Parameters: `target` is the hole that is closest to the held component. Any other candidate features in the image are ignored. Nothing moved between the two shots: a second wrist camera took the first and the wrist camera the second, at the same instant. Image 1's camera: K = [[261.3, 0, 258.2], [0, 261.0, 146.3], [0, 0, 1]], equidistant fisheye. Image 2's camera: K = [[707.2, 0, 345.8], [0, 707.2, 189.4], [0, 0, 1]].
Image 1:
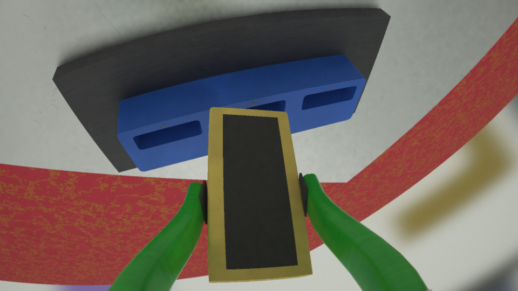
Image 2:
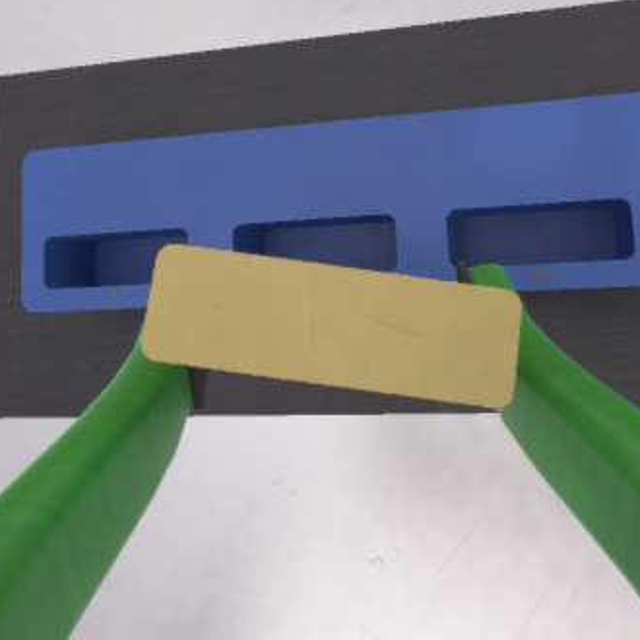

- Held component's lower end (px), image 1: [248, 116]
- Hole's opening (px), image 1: [253, 114]
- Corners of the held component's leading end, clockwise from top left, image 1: [210, 106], [288, 112], [281, 126], [208, 122]
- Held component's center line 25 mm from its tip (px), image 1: [250, 152]
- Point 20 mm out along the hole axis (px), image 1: [262, 135]
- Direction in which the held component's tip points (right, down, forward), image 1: [-0.08, -0.84, 0.53]
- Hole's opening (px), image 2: [313, 247]
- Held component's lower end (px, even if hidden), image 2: [332, 318]
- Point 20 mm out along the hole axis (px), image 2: [293, 244]
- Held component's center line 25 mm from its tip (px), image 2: [332, 319]
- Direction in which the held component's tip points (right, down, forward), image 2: [-0.02, 0.17, 0.99]
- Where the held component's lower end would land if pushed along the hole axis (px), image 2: [347, 314]
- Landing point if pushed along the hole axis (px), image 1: [240, 97]

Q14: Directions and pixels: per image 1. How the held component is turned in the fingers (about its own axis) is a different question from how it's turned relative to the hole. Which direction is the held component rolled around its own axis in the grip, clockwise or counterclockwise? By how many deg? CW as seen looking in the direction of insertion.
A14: 12° clockwise

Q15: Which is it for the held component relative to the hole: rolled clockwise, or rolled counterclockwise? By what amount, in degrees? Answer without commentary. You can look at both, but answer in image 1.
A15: 10° clockwise

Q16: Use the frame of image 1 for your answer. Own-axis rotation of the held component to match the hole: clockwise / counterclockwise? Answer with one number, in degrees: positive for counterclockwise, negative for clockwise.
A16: +10

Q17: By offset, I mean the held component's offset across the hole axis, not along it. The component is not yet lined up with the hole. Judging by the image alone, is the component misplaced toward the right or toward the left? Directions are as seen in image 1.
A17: Toward the left

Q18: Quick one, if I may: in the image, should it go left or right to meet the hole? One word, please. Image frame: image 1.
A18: right

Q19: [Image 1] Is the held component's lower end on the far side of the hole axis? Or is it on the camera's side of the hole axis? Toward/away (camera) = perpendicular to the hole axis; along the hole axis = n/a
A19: Camera's side

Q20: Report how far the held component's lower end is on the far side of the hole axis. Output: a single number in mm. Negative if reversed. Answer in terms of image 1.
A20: -20.8

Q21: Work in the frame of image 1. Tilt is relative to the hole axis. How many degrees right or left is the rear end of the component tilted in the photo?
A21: 14° left.

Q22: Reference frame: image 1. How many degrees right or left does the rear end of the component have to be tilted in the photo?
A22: 14° right.
